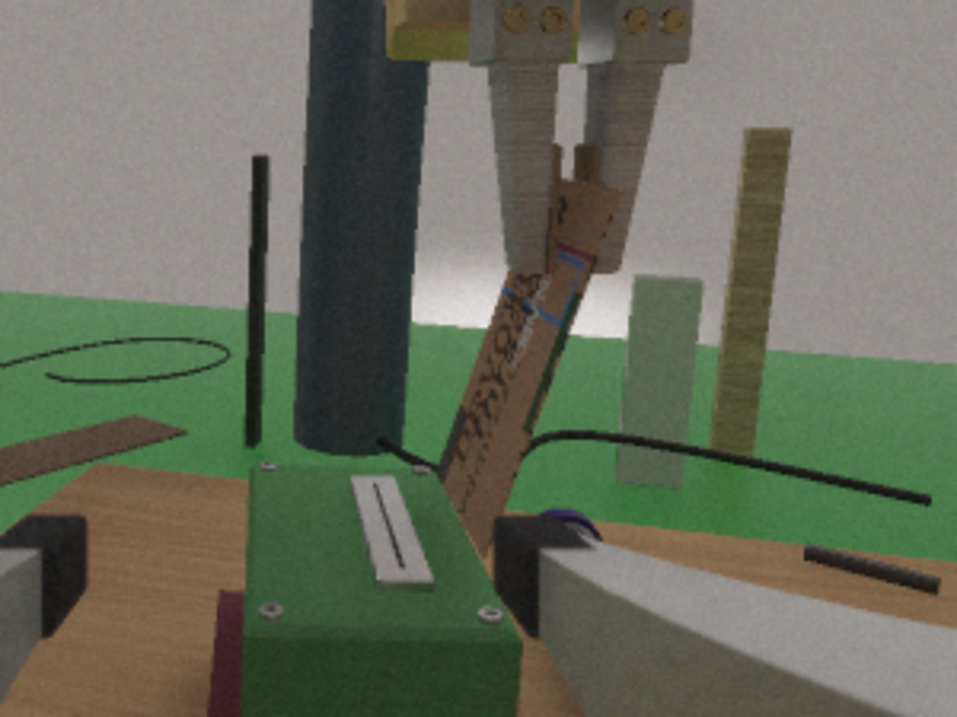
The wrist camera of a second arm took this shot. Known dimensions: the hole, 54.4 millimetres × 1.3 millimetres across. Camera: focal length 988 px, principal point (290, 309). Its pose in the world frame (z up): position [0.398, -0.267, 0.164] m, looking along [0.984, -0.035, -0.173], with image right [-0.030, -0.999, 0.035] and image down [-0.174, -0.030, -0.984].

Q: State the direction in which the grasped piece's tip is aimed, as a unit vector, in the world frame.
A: [0.00, 0.27, -0.96]

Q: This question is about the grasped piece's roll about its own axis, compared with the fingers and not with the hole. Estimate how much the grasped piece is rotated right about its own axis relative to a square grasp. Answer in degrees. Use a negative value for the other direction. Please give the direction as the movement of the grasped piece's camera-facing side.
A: 0
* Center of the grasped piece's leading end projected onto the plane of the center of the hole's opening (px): (457, 519)

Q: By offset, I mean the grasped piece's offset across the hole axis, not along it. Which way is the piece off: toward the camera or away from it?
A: Away from the camera, 5 mm.

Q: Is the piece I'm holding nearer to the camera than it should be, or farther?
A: It's farther than it should be.
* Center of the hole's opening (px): (387, 520)

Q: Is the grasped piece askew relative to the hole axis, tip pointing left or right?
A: Left

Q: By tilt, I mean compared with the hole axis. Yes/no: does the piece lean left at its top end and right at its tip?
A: no

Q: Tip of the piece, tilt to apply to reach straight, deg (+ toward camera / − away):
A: -3°

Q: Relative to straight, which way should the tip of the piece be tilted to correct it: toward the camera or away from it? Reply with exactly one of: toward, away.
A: away
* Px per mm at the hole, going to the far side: 1.5

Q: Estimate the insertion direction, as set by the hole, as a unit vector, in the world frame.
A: [0.00, 0.00, -1.00]
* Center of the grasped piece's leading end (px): (457, 512)
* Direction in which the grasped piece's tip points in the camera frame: [-0.30, 0.94, 0.16]

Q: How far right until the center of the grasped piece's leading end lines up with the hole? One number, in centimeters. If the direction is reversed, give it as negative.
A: -1.7

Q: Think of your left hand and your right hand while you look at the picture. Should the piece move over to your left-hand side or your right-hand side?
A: It should move over to the left-hand side.
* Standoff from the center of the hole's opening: 0.2 cm
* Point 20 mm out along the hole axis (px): (391, 442)
